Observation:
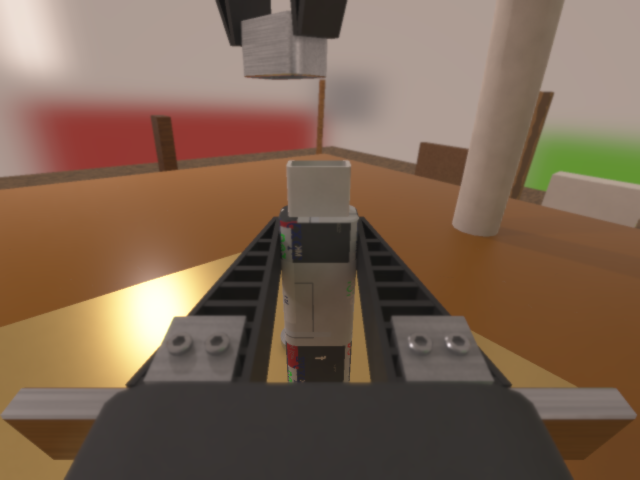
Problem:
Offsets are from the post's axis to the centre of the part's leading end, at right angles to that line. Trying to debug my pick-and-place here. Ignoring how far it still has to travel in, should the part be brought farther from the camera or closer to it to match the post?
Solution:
Closer
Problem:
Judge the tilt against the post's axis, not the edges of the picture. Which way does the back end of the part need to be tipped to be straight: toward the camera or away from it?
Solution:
The back end needs to be tipped toward the camera.
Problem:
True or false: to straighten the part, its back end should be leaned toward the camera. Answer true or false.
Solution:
true
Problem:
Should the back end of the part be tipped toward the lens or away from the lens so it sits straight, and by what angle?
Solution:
Toward the lens, 2°
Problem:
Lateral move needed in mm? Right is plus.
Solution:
10.3 mm
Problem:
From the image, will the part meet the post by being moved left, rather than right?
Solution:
No
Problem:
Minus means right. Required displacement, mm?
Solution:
-10.3 mm
